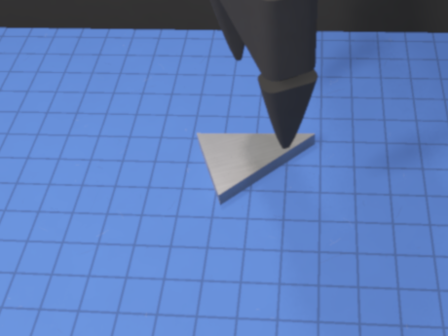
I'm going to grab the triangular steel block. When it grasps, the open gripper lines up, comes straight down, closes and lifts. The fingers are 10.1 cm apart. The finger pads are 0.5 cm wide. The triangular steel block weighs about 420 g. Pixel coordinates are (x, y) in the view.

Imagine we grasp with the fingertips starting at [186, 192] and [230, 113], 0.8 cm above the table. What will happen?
It slips out of the fingers as they lift.
